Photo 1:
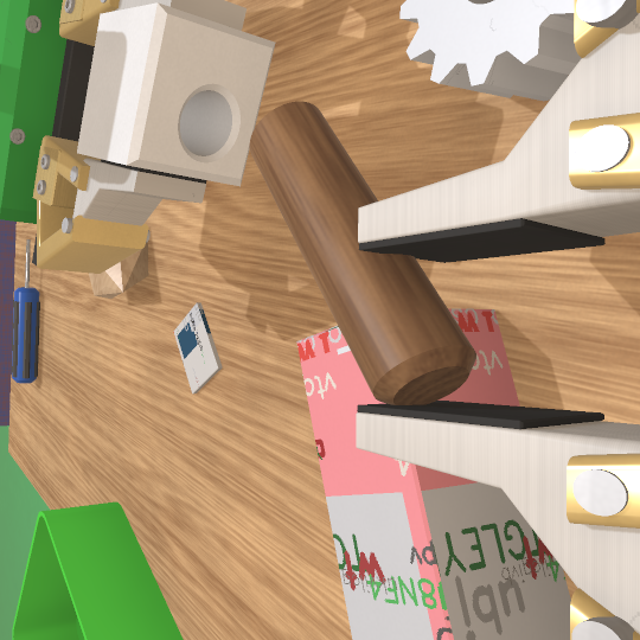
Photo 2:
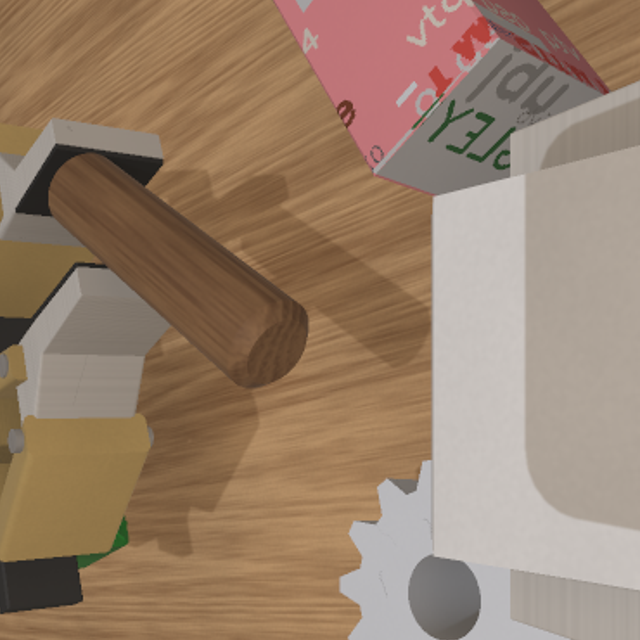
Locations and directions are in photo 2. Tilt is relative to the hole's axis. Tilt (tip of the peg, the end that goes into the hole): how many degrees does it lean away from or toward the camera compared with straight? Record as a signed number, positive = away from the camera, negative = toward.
3°

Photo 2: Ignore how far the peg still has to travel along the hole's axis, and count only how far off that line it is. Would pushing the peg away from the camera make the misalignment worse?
No

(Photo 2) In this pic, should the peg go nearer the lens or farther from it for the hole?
Farther

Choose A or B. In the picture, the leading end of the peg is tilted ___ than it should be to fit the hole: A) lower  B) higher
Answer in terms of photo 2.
A

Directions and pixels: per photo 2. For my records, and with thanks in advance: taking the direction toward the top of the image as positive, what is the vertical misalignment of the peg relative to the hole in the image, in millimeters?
+1 mm
